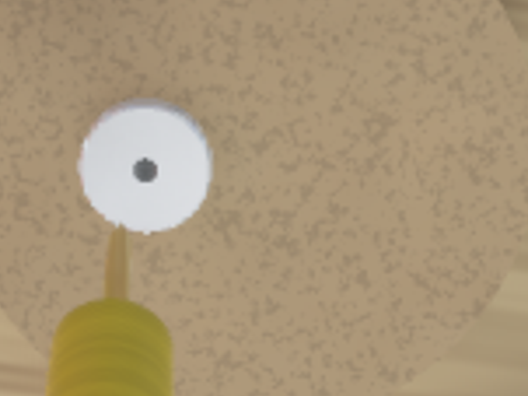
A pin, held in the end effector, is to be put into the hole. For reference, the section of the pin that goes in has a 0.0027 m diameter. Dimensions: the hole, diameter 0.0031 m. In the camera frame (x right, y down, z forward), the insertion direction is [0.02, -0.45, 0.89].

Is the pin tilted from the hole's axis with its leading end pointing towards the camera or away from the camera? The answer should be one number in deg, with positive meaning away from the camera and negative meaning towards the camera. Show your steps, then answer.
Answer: If it were straight, the pin would be seen about 20° from end-on
It's seen about 29° from end-on
Its tail end leans 29 - 20 = 9° away from the camera, so its leading end points towards the camera
=> -9
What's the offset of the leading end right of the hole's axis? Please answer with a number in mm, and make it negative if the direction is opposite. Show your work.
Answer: Leading end at [121, 223], hole at [145, 170]
Gap along the axis ≈ 20.1 mm
Pushed straight in, it lands at [131, 166]
Its miss has a component of 14.1 px left
Scale that way ≈ 8.3 px/mm
Offset = 14.1 / 8.3 = 1.7 mm
=> -1.7
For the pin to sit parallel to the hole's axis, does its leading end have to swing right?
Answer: Yes
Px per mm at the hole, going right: 8.3
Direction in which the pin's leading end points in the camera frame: [0.00, -0.58, 0.81]
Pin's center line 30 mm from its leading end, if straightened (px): [100, 337]
